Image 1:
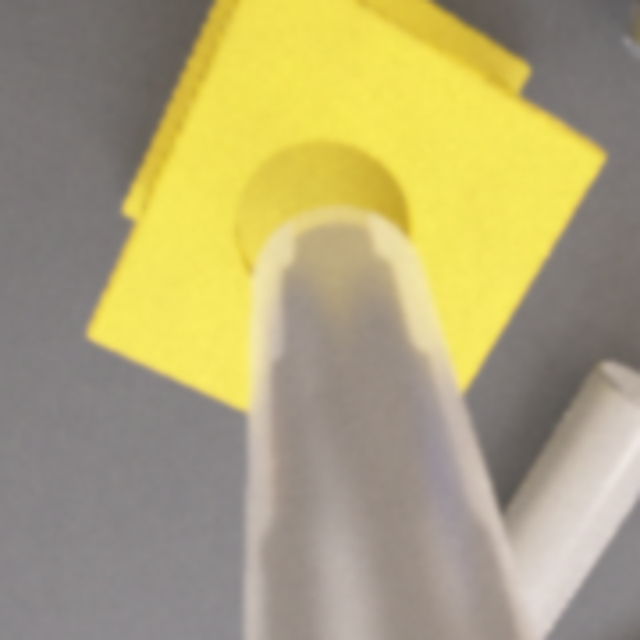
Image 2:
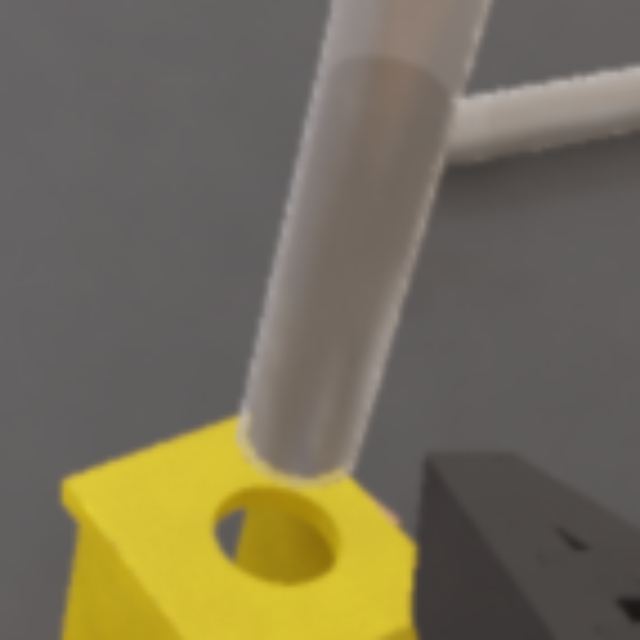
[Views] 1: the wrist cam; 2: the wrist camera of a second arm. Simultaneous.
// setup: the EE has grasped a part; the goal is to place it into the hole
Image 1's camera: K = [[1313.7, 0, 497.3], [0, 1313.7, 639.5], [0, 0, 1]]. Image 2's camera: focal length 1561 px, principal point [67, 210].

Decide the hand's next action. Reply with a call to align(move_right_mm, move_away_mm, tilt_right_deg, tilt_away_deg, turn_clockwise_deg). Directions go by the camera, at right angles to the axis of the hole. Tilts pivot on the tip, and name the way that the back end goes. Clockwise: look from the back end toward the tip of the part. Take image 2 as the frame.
align(0.6, 0.6, 0, 0, 0)
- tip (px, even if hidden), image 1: [339, 290]
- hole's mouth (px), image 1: [324, 231]
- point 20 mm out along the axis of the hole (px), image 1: [332, 286]
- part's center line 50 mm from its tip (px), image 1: [369, 507]
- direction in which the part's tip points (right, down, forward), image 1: [-0.15, -0.56, 0.82]
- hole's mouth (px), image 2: [277, 533]
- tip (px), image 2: [295, 448]
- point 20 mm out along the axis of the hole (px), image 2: [299, 447]
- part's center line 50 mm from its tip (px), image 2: [362, 189]
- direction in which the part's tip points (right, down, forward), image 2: [-0.10, 0.80, 0.59]
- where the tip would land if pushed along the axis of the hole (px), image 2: [272, 535]
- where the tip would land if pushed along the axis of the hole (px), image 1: [330, 235]
